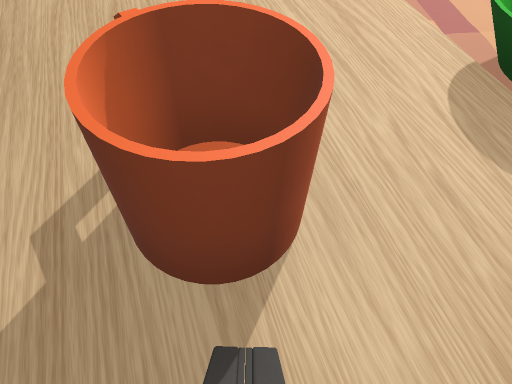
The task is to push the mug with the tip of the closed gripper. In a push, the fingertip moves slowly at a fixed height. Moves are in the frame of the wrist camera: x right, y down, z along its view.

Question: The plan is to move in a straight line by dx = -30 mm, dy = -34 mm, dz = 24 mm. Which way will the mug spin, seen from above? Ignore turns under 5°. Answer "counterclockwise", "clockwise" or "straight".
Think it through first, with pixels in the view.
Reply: The push goes from (245, 360) to (175, 253).
In the view, it goes mostly up.
The center of mass is at (205, 151). Projected to the push's height, it's at (209, 183).
The push's line passes left of the center of mass.
Pushing up, left of the center of mass, turns it clockwise.
Answer: clockwise
